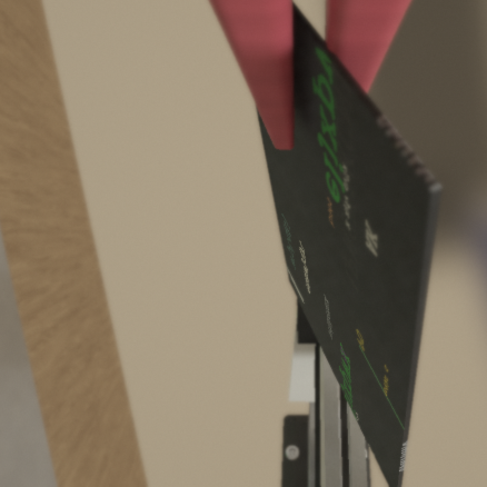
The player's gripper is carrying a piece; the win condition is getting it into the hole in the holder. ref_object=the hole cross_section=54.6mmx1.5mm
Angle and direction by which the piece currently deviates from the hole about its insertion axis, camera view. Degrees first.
23° counterclockwise
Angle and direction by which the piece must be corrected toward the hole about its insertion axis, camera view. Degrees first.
23° clockwise
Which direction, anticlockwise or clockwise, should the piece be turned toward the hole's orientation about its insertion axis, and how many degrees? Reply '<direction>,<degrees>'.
clockwise,23
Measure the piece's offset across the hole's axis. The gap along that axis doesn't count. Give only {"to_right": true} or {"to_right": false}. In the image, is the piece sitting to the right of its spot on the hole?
{"to_right": false}
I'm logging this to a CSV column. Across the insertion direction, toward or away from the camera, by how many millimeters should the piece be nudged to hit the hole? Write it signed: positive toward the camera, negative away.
2.5
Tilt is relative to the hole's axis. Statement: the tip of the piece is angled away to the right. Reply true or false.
true
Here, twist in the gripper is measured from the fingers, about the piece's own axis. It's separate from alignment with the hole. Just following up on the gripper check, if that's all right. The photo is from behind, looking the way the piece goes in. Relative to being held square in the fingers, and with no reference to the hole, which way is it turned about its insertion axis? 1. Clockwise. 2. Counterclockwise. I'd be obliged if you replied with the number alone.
2
